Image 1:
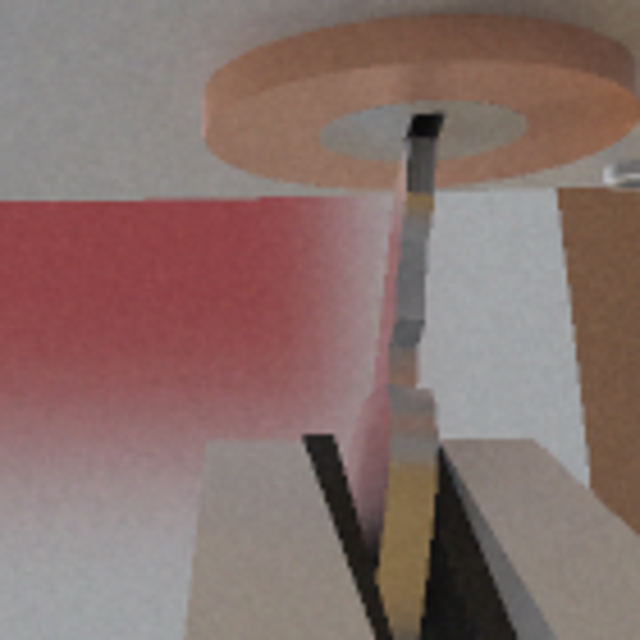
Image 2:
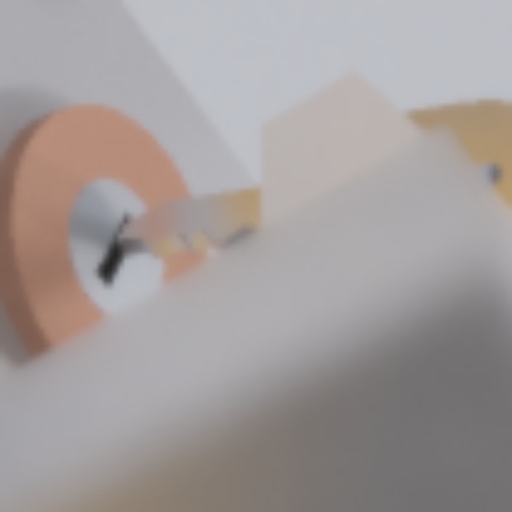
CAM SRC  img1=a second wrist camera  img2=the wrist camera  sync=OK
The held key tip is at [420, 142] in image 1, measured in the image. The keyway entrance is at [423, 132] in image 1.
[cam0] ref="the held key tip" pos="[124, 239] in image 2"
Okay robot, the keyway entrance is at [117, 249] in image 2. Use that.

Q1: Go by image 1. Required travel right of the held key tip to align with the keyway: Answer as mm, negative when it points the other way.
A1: 0.2

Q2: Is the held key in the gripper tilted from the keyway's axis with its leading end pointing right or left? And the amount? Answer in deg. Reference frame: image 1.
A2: right, 8 degrees
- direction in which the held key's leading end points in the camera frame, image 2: [-0.79, 0.14, 0.60]

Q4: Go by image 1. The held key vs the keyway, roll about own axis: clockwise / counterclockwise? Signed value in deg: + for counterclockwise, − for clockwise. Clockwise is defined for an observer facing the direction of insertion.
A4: -4
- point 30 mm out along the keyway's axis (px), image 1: [442, 556]

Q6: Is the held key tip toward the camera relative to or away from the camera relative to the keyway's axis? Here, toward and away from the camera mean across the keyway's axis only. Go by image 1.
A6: away

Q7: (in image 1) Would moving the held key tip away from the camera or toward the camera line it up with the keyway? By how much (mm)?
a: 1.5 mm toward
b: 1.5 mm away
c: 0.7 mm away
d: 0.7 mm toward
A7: a
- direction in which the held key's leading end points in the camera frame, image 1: [0.15, -0.91, 0.40]
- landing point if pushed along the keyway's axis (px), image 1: [420, 138]
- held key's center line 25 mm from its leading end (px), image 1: [383, 489]
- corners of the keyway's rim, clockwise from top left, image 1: [413, 113], [447, 111], [433, 149], [401, 150]
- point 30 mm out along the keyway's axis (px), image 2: [363, 182]
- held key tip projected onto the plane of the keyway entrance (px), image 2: [122, 240]
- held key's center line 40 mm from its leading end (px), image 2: [496, 189]
